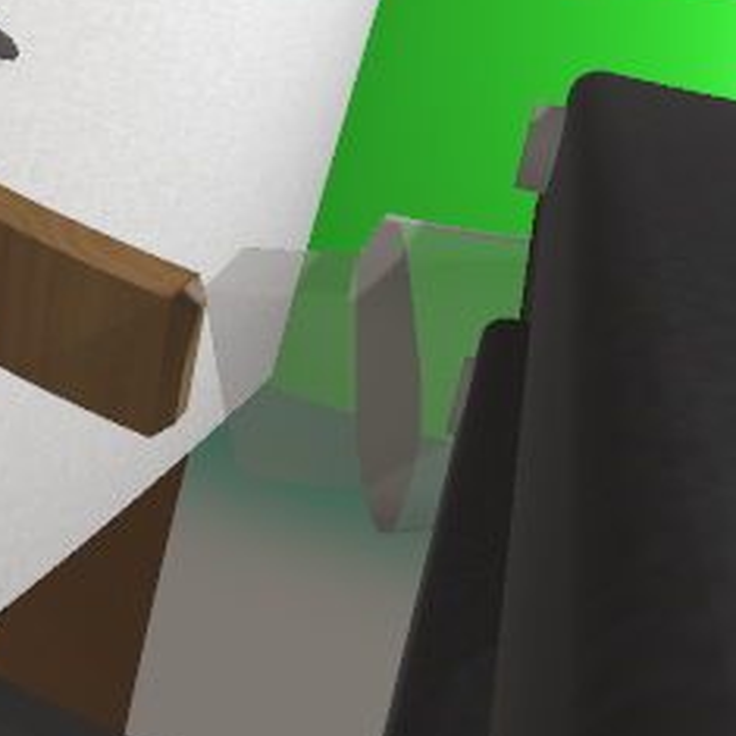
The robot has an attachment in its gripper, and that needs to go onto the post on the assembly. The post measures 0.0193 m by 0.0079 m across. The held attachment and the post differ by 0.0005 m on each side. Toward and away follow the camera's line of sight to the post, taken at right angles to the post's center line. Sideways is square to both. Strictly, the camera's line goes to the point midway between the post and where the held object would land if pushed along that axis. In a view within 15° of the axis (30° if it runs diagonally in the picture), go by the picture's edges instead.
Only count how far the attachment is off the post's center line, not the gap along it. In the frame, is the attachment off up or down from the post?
up
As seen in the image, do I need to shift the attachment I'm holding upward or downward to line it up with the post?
downward
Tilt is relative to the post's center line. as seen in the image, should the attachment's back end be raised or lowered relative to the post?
it should be lowered.
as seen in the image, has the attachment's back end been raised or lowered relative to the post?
it's been raised.
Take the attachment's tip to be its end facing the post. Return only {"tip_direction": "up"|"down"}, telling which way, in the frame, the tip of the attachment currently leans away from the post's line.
{"tip_direction": "down"}
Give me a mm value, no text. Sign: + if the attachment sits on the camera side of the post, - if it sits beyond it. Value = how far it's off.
2.7
